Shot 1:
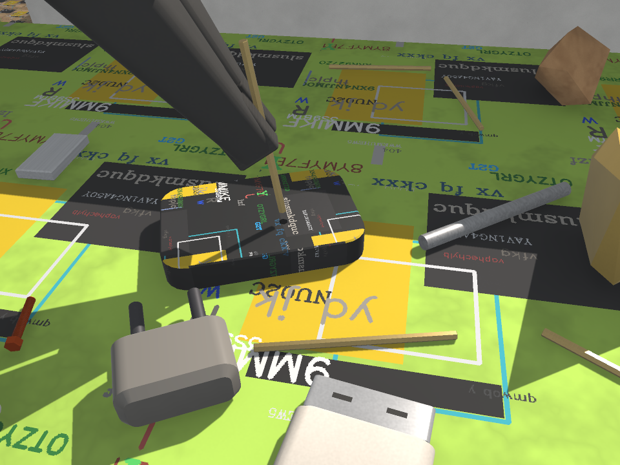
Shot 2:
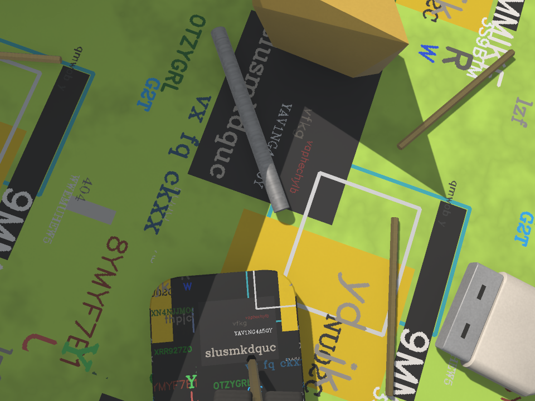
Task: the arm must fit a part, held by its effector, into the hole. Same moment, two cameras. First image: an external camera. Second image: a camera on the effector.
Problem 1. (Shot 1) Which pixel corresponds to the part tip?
(282, 211)

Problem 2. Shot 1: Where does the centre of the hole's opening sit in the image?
(283, 221)

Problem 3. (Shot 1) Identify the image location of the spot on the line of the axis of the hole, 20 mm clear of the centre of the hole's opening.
(280, 177)

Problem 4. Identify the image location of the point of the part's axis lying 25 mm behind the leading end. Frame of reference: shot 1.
(269, 154)

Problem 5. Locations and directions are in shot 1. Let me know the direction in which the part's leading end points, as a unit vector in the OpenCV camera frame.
[0.15, 0.75, 0.65]

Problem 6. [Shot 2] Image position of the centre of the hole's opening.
(251, 359)

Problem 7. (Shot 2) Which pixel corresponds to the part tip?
(252, 362)

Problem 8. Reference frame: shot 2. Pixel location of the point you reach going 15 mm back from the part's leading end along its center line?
(254, 380)

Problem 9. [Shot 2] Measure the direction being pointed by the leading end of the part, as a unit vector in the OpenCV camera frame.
[-0.08, 0.02, 1.00]

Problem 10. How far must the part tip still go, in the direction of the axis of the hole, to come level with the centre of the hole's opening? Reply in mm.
5 mm

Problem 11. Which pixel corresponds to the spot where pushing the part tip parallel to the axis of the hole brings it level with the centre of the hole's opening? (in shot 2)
(251, 359)

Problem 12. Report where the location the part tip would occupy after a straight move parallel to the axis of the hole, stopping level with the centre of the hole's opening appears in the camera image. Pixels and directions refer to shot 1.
(283, 221)

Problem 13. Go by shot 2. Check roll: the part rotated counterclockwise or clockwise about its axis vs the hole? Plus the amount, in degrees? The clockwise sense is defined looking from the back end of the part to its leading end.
6° clockwise

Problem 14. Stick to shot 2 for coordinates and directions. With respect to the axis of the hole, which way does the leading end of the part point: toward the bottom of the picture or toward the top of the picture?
up

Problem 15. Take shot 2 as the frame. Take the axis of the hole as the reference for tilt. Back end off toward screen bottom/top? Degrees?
Toward screen bottom, 7°
